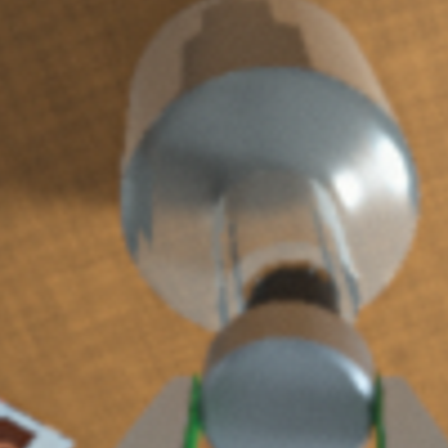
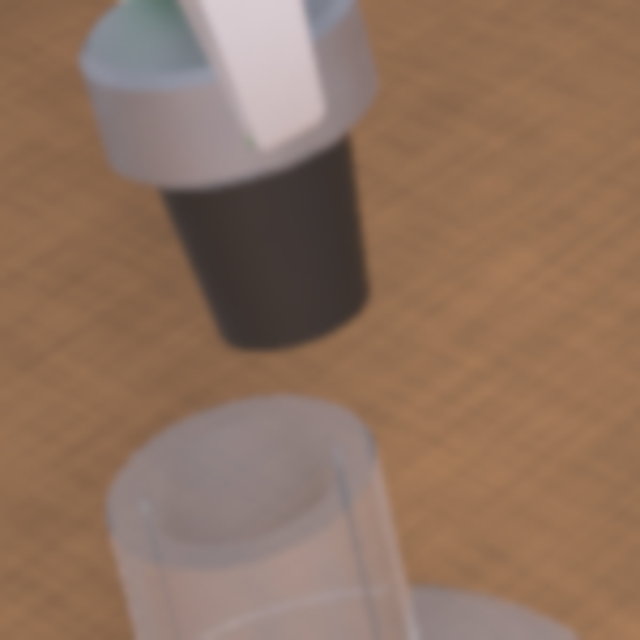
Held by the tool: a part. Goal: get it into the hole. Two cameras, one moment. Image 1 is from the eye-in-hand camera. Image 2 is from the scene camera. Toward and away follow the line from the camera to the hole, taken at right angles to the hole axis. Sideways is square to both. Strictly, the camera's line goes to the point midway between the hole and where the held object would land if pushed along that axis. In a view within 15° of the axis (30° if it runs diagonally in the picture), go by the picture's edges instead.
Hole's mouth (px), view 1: [289, 305]
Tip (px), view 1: [292, 305]
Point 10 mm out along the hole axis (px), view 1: [295, 336]
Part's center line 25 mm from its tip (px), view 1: [287, 399]
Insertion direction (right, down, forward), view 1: [-0.12, -0.55, 0.82]
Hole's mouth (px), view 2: [241, 480]
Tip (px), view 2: [294, 310]
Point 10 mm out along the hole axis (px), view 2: [219, 388]
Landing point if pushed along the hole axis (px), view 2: [324, 438]
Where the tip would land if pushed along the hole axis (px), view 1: [284, 262]
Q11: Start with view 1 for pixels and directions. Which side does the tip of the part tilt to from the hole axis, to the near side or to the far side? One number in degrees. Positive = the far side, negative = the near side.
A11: 1.1
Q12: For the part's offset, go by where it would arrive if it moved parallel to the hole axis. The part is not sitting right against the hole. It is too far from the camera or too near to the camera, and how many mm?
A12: Too near to the camera, by 8.1 mm.
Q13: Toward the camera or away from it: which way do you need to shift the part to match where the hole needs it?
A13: Away
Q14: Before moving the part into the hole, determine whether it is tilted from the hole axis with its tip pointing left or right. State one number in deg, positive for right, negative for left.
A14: 7.1
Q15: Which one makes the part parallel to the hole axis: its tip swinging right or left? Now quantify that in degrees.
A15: Left, 7.1°
